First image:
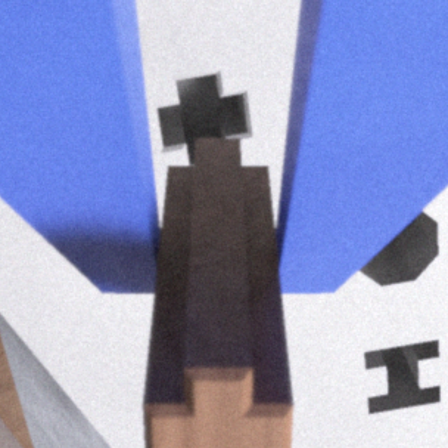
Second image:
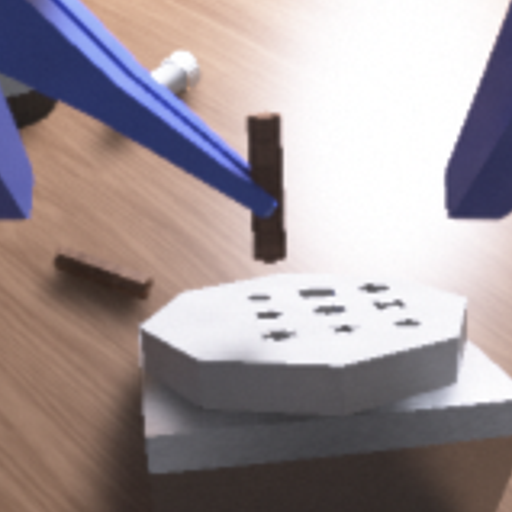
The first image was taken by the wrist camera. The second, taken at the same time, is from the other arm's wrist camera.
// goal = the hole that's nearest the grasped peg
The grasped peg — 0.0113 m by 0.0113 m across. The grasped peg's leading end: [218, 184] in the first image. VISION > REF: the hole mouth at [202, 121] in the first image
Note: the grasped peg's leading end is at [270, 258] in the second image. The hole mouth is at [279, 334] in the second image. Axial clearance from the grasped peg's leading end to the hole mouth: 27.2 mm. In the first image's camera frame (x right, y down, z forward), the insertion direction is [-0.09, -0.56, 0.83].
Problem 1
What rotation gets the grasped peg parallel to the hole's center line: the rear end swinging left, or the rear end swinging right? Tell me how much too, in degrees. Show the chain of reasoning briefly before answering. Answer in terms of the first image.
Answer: Leading end at [218, 184]
30 mm back along its center line: [218, 311]
If it were straight, that would be at [247, 308]
The difference has a component of 29.7 px left
At about 11.11 px/mm, that's 29.7 / 11.11 = 2.7 mm
Its rear end leans asin(2.7 / 30) = 5° that way, so its leading end points right
So: Right, 5°
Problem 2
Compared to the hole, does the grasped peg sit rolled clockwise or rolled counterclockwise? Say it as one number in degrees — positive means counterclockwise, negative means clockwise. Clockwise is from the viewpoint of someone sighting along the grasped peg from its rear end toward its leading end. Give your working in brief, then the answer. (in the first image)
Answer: Across its leading end, its midline runs from [174, 184] to [261, 184]
Matched to the hole, that would run from [175, 190] to [261, 178]
So it's rolled about 8° clockwise
So: -8
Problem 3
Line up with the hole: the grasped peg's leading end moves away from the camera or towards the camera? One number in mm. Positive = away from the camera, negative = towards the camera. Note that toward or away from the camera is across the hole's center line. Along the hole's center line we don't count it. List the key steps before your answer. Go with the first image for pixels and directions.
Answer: The first image: leading end at [218, 184], hole at [202, 121]
The second image: leading end at [270, 258], hole at [279, 334]
Let g be the gap along the axis, d the offset away from the first image's camera, and s the offset to the right in the first image
s ≈ 0.0 mm
In the first image it looks 7.0 mm out along the axis: 0.32 g + 0.95 d = 7.0
In the second image it looks 25.8 mm out along the axis: 0.95 g + 0.07 d + 0.29 s = 25.8
Solving: g = 27.3 mm, d = -1.8 mm
So: 1.8
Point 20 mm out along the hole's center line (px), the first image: [215, 176]
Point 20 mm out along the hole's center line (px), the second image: [276, 278]
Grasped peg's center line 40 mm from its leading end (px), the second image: [265, 143]
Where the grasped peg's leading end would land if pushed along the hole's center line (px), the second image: [273, 335]
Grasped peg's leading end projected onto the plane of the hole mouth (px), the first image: [200, 108]
